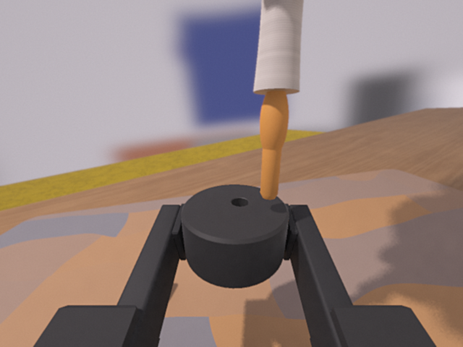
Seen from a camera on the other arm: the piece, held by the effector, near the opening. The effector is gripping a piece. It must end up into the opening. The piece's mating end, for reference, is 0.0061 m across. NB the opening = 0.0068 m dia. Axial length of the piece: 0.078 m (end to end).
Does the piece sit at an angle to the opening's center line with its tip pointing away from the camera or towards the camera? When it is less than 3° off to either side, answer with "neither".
towards

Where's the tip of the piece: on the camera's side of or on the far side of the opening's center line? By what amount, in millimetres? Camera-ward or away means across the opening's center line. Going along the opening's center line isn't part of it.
camera's side, 5 mm

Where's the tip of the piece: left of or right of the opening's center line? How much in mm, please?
right, 10 mm

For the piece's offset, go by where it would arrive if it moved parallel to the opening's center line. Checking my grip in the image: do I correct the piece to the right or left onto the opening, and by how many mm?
Left, 10 mm

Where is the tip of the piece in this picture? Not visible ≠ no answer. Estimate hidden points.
[268, 197]

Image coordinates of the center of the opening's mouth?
[239, 201]

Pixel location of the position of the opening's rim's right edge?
[248, 202]

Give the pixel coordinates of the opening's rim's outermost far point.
[240, 197]

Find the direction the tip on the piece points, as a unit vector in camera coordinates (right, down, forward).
[-0.01, 0.96, 0.29]

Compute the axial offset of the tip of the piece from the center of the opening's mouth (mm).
5 mm

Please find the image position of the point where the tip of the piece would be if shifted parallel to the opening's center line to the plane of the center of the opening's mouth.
[267, 210]

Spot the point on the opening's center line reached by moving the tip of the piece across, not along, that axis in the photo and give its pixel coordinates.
[240, 189]

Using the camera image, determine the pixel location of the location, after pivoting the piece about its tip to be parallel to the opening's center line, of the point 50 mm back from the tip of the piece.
[284, 17]
